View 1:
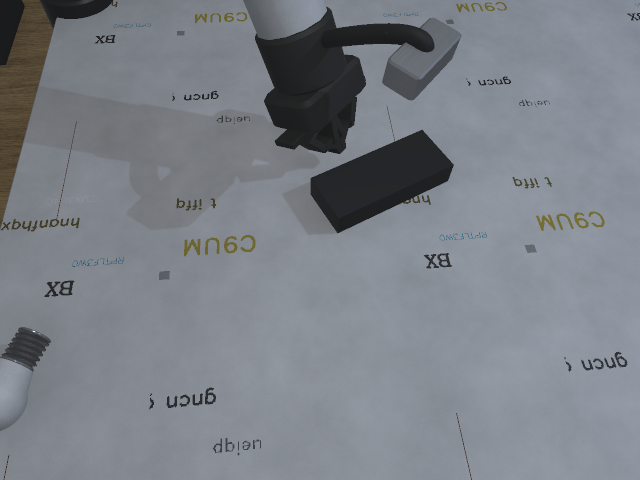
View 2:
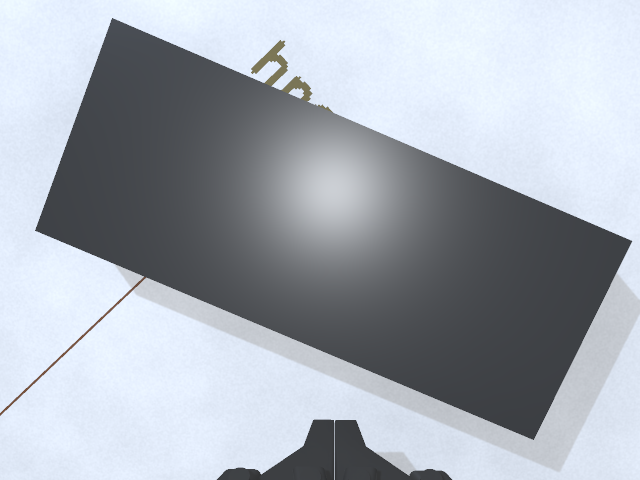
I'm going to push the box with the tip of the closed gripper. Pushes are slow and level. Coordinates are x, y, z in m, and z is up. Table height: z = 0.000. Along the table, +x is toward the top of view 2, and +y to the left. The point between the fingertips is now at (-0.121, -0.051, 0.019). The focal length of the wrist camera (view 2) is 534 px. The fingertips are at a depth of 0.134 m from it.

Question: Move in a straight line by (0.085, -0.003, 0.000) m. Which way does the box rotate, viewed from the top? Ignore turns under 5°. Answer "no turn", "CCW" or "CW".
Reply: CCW
